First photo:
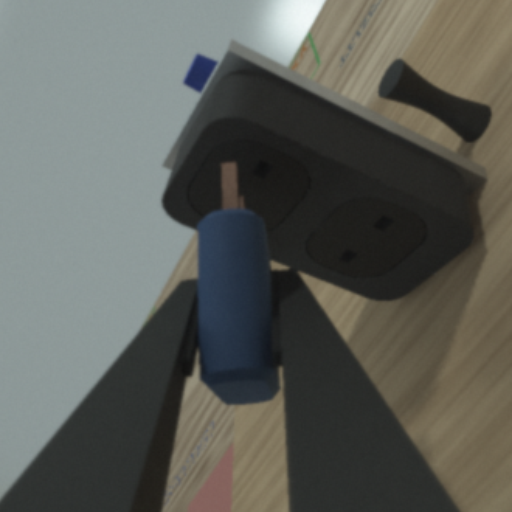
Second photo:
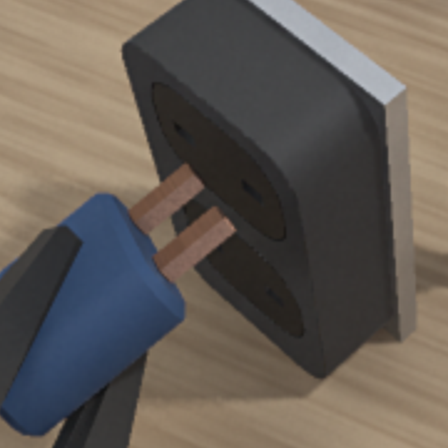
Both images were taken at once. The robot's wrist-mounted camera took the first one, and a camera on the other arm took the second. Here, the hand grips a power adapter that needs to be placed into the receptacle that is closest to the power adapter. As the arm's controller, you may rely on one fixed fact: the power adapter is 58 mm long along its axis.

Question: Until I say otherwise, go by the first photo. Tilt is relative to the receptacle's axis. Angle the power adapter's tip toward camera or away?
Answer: away
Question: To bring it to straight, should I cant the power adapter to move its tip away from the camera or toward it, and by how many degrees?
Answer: Tip away from the camera, 15°
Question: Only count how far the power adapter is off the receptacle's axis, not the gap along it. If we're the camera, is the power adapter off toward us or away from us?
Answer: toward us
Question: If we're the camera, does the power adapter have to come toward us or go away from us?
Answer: away from us
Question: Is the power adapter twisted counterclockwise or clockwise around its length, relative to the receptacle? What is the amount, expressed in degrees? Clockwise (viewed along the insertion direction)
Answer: 30° counterclockwise
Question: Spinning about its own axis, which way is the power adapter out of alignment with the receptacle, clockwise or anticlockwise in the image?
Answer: It's out anticlockwise.
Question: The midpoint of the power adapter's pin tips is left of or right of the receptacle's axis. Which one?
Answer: Left
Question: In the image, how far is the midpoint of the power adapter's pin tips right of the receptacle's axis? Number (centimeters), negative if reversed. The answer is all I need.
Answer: -0.4
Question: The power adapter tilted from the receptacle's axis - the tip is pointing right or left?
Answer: Left
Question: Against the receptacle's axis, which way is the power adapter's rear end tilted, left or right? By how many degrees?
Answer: 14° right
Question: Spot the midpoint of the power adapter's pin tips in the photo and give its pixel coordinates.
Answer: (234, 184)
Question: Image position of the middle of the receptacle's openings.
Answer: (247, 190)
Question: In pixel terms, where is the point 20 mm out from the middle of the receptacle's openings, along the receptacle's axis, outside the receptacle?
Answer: (236, 239)
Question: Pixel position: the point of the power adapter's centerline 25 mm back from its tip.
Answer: (238, 265)
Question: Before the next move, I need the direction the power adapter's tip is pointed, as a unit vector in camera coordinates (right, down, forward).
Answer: [-0.10, -0.85, 0.51]
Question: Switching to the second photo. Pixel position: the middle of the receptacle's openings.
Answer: (217, 162)
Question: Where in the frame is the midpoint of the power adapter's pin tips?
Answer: (211, 194)
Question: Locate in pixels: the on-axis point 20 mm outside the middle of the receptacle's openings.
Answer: (146, 219)
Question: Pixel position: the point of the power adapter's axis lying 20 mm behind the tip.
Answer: (136, 256)
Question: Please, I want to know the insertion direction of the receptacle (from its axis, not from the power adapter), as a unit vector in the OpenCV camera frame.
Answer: [0.69, -0.61, 0.39]
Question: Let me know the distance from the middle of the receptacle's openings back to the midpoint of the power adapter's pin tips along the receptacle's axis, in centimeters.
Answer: 0.9
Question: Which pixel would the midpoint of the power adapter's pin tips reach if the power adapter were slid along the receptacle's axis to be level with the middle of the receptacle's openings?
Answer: (243, 168)
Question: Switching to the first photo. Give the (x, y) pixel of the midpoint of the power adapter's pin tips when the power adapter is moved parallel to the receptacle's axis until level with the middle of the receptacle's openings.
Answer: (239, 162)
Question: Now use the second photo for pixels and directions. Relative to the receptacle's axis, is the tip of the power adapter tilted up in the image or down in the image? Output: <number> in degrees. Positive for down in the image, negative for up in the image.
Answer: -1
